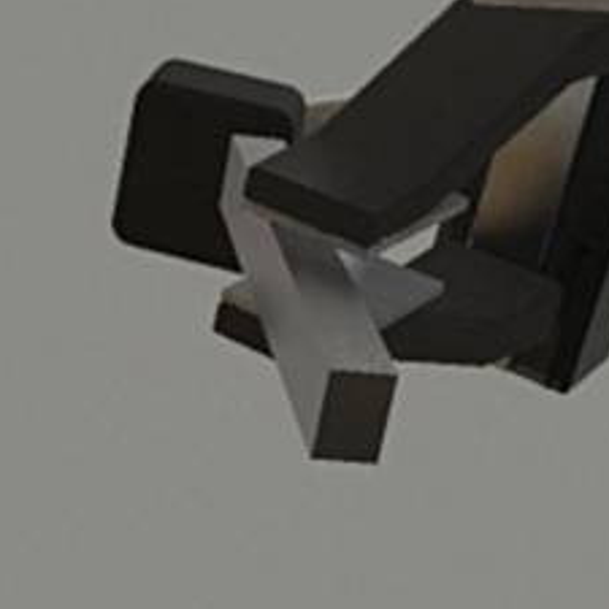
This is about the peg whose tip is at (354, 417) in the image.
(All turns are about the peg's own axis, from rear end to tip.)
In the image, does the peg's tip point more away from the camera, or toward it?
Toward
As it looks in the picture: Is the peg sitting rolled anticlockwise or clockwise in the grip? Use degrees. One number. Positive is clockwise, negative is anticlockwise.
-2
